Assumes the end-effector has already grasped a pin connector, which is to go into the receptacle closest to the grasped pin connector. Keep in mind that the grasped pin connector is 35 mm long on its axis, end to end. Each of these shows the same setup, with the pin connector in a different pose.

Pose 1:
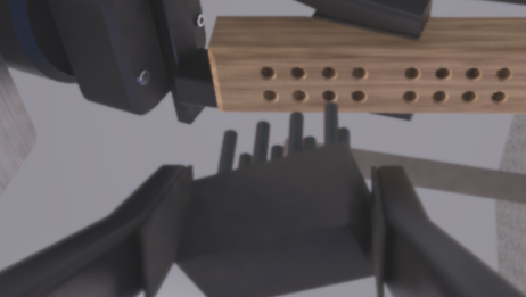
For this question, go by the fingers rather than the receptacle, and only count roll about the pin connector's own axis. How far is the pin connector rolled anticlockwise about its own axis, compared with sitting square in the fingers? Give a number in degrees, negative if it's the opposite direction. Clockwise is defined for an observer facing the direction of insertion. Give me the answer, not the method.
19
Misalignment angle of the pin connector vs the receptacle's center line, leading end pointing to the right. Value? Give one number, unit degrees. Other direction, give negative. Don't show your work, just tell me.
-2
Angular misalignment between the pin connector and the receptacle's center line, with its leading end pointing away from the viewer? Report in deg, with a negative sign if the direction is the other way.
0
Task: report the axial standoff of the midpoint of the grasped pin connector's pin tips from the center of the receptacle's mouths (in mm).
25.9

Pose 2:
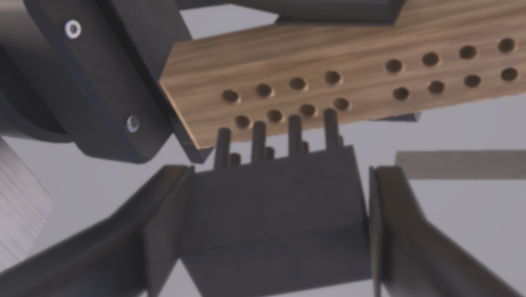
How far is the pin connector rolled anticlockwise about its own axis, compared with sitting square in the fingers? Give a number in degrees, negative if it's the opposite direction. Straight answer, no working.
10
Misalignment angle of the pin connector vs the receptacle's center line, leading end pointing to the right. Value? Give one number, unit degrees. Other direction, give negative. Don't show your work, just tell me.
-5
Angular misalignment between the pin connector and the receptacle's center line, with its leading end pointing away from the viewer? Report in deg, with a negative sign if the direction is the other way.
2
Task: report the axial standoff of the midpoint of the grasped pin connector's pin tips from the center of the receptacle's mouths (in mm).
5.7

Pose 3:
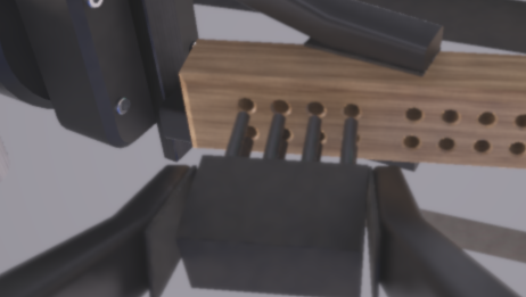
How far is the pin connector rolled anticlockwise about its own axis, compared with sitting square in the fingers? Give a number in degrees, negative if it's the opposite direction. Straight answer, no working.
0
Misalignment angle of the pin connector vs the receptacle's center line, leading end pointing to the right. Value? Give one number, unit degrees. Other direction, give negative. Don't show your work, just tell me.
-2
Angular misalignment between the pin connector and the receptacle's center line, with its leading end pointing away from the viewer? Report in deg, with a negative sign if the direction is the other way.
-6
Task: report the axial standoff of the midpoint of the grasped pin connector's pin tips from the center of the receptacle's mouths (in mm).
2.9

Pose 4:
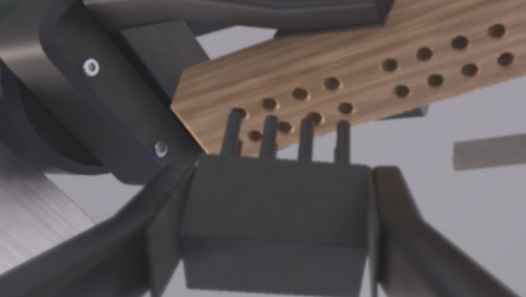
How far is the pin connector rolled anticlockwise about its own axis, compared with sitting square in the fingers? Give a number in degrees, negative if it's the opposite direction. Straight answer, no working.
-5
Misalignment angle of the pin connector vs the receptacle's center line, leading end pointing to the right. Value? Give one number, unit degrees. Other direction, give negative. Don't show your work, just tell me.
0
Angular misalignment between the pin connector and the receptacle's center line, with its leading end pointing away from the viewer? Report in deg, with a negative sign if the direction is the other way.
0
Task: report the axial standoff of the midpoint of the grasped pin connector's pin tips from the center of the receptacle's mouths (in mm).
7.4

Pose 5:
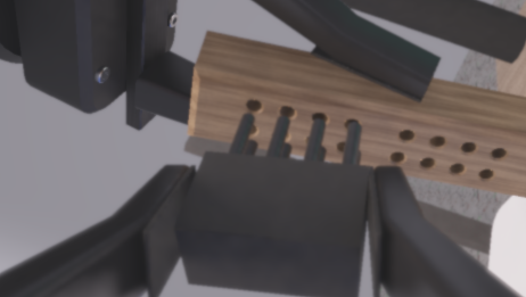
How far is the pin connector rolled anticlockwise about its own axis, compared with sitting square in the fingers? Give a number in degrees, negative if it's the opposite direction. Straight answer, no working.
0
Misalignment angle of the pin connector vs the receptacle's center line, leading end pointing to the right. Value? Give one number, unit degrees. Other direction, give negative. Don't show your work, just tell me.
5
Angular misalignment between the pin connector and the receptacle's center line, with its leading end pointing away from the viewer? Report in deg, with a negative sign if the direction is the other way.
1
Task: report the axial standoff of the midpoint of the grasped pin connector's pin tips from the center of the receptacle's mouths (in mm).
8.8

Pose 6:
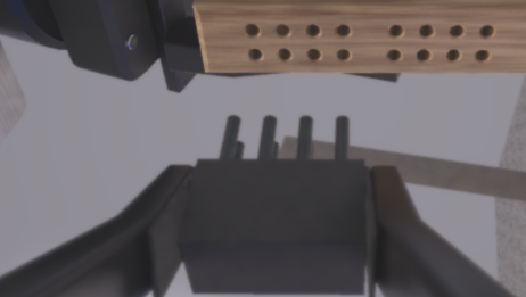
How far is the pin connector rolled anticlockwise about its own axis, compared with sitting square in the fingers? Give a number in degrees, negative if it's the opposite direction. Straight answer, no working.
0
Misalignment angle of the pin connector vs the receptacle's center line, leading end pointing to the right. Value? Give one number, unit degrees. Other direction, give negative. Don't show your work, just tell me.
0
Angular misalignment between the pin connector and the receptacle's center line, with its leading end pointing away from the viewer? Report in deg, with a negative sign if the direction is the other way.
0
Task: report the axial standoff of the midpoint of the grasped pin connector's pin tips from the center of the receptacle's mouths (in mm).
34.1

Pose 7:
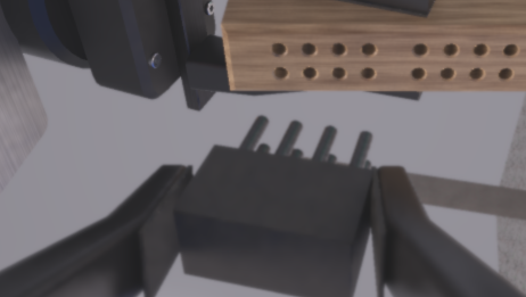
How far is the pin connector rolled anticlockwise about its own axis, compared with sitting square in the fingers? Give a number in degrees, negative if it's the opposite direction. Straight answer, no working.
-1
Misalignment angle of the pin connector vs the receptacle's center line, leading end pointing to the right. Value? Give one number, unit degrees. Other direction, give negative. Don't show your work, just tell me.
13
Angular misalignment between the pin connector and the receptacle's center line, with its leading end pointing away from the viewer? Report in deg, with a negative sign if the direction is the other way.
5
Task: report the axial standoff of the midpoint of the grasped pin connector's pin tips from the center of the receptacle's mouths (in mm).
33.0

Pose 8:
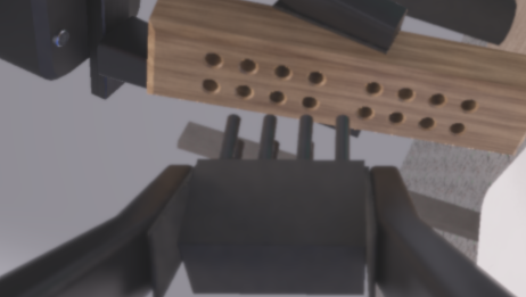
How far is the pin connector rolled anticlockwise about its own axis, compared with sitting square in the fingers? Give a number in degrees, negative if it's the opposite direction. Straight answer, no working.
0
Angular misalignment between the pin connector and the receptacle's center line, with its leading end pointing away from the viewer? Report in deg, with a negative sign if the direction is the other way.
-1
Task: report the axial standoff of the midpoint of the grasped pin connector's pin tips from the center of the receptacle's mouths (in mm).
12.0
